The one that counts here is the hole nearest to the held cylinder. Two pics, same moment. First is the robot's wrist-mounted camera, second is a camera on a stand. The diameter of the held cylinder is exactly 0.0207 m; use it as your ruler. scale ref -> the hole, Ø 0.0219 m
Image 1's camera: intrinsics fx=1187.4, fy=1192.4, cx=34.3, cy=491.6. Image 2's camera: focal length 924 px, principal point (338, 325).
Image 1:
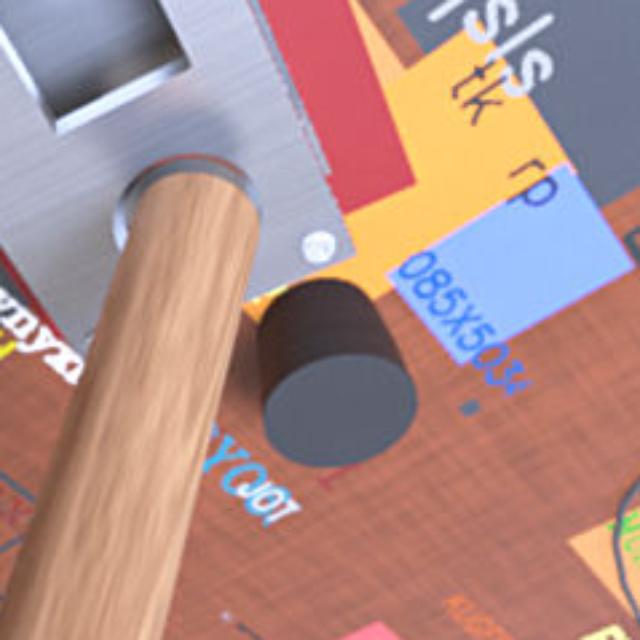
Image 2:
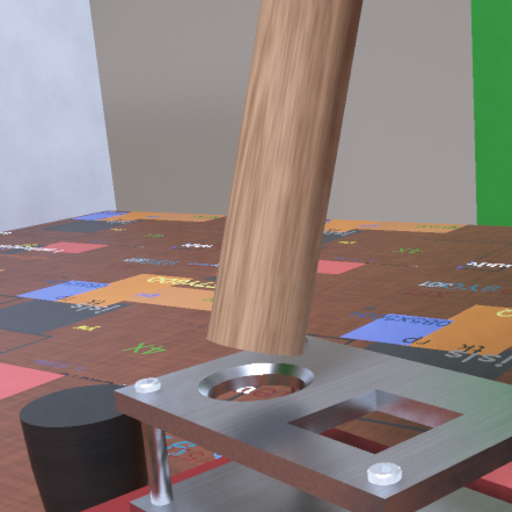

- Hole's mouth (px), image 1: (187, 220)
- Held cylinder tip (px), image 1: (197, 225)
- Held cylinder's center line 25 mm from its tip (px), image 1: (166, 330)
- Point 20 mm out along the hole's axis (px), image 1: (198, 290)
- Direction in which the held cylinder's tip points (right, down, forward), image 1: [0.27, -0.77, 0.58]
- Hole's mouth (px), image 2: (256, 381)
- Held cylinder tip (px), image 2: (255, 345)
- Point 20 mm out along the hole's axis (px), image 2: (248, 293)
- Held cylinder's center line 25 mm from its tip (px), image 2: (274, 229)
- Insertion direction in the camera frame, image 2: [0.07, 0.96, 0.26]
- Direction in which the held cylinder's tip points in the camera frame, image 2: [-0.17, 0.98, 0.09]
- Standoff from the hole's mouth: 9.7 mm
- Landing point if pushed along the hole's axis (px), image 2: (259, 388)
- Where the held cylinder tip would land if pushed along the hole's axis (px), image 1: (191, 192)
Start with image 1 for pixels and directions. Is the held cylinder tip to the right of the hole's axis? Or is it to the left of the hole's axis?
Right
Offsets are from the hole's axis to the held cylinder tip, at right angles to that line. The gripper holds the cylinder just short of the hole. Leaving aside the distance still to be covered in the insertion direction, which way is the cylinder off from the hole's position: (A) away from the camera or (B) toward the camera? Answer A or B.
B
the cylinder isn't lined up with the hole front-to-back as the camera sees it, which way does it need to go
back, away from the camera
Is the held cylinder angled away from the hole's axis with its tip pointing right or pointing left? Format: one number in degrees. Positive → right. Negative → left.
+17
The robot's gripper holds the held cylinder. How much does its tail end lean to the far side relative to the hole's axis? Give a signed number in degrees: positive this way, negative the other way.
+3
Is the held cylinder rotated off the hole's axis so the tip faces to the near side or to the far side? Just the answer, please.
Near side
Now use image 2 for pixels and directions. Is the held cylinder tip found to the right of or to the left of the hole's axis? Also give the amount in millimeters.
0.5 mm right
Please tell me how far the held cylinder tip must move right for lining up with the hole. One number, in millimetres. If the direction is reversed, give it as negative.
-0.5
